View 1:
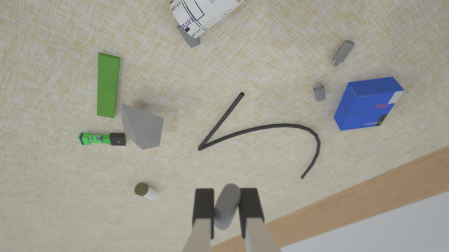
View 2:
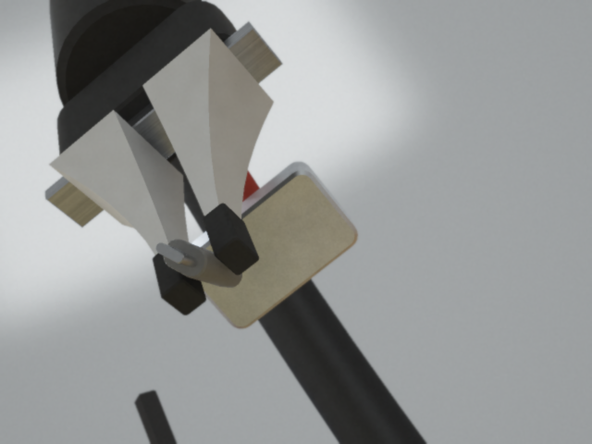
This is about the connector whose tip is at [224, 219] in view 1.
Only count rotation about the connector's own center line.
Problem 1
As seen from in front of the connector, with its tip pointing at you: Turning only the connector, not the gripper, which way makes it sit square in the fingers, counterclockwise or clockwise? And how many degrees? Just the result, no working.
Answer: clockwise, 28°
